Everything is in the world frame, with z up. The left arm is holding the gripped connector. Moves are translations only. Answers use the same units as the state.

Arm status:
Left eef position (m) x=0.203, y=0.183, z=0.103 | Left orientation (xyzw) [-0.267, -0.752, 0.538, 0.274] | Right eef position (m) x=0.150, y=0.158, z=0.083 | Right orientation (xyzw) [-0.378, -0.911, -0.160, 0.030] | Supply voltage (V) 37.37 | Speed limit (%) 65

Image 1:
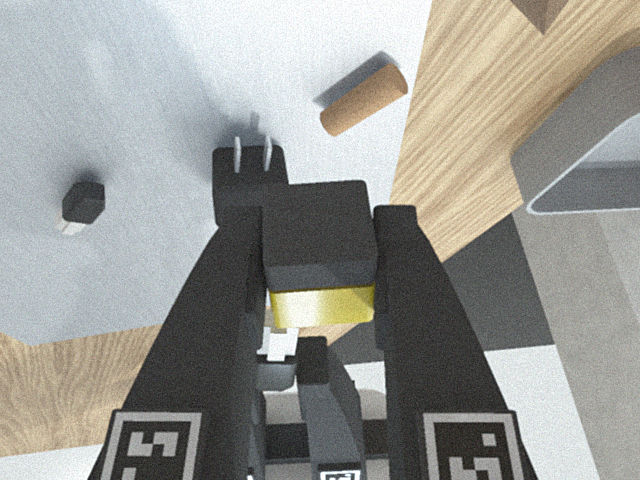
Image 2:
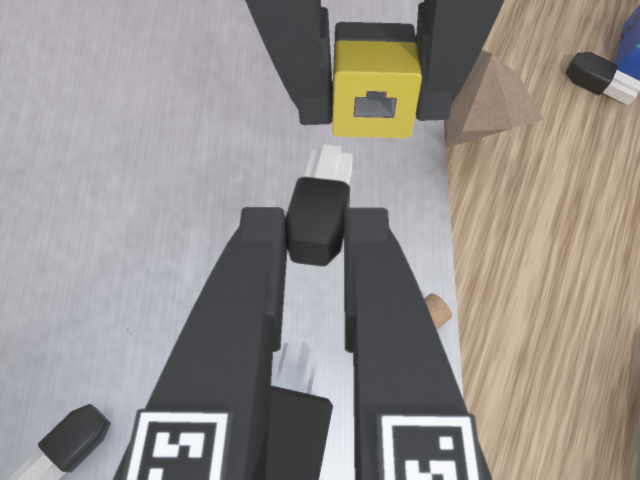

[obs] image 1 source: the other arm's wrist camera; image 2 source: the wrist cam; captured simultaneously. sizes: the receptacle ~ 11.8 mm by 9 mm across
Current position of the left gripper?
x=0.203, y=0.183, z=0.103
